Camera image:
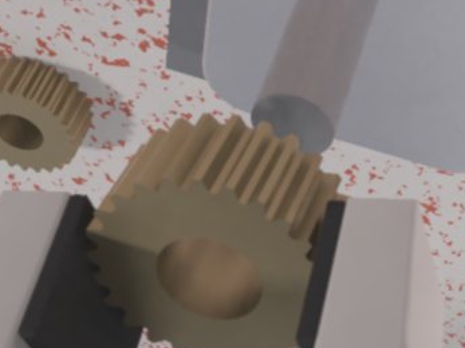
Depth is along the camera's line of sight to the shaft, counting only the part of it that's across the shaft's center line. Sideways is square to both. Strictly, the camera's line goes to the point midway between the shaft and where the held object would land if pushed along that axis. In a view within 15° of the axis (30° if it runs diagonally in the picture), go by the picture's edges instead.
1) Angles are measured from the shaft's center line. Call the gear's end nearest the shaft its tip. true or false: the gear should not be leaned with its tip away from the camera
true
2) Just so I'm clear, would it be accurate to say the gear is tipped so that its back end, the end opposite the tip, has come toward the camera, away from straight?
Yes
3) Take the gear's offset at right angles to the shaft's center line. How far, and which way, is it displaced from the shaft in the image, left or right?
1.5 mm left
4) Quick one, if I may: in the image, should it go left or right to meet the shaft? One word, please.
right
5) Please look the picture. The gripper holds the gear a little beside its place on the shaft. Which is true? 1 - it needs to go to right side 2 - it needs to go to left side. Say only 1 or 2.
1
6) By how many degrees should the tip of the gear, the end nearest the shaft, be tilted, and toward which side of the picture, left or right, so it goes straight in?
4.7° to the left
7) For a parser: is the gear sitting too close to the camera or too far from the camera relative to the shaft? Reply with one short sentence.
It is too far from the camera.
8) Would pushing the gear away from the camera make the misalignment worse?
Yes
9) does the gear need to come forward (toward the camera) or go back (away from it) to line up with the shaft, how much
forward, 2.0 mm
